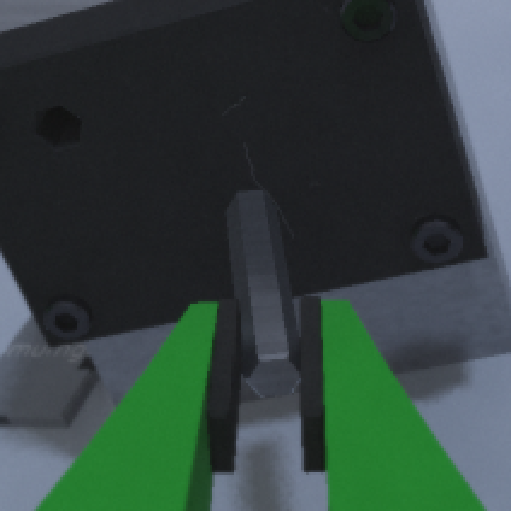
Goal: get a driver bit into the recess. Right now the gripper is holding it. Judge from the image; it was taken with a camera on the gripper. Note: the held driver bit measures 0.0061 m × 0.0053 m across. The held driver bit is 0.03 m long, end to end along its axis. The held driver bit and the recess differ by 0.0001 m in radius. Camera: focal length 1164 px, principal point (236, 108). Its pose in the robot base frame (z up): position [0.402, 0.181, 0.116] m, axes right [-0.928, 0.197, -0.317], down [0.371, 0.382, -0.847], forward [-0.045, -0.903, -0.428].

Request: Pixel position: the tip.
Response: (250, 207)

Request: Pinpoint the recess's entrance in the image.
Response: (58, 128)

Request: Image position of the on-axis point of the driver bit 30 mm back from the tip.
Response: (274, 375)

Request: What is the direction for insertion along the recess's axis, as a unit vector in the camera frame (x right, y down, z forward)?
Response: [0.10, -0.48, 0.87]

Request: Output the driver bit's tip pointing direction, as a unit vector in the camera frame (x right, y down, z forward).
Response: [-0.07, -0.47, 0.88]

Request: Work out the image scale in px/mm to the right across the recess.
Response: 8.0

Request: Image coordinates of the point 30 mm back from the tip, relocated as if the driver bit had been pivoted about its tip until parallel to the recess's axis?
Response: (224, 378)

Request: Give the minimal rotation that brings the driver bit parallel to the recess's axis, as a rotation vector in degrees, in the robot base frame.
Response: [2, -1, -9]

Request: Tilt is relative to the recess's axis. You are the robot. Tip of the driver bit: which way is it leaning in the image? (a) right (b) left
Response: b

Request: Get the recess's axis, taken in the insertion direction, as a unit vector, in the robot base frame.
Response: [-0.31, -0.95, 0.00]

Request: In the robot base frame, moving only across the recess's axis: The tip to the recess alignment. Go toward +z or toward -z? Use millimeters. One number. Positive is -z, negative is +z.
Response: -12.6

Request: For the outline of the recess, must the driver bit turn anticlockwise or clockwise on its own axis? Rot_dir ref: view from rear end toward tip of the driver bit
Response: Anticlockwise

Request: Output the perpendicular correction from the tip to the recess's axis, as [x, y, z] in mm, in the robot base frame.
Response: [21.2, -6.8, 12.6]

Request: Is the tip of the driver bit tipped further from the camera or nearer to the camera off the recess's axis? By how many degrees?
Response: Further, 3°

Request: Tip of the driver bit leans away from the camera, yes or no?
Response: Yes

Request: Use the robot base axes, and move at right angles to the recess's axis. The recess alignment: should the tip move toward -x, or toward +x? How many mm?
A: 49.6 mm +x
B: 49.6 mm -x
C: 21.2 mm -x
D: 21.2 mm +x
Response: D

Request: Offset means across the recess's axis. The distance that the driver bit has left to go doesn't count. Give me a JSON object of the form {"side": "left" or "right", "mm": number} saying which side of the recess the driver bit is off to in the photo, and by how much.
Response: {"side": "right", "mm": 25.4}

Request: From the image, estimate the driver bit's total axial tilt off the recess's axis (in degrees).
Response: 9°
